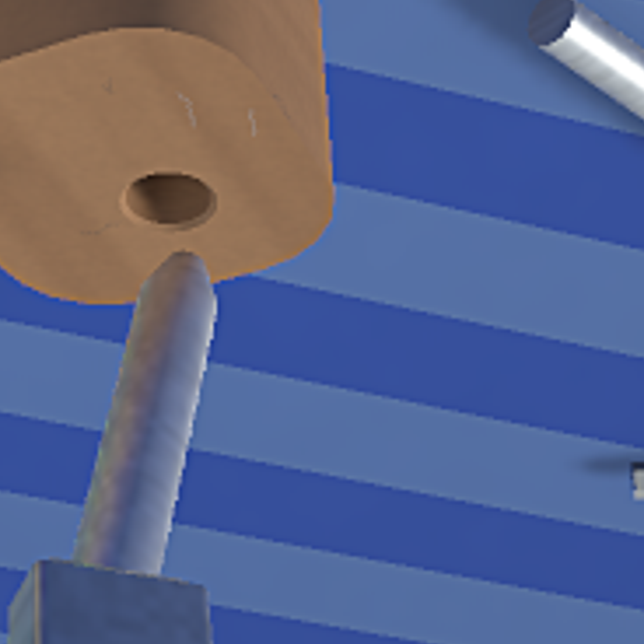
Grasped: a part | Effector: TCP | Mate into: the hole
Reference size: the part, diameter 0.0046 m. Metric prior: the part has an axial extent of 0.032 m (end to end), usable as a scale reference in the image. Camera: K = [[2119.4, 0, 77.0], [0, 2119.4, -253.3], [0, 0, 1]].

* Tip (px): [186, 263]
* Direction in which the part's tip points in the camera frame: [0.22, -0.58, 0.78]
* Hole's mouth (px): [168, 202]
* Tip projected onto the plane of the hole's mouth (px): [185, 172]
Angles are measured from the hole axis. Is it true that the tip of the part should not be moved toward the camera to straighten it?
No
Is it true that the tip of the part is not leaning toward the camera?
Yes
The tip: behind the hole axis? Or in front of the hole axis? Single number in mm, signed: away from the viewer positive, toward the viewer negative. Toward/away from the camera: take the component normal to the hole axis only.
-3.1
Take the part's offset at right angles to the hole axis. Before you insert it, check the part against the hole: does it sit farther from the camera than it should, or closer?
Closer
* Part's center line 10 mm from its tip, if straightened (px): [189, 416]
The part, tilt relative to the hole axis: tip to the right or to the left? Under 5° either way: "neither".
Right
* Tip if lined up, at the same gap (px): [169, 293]
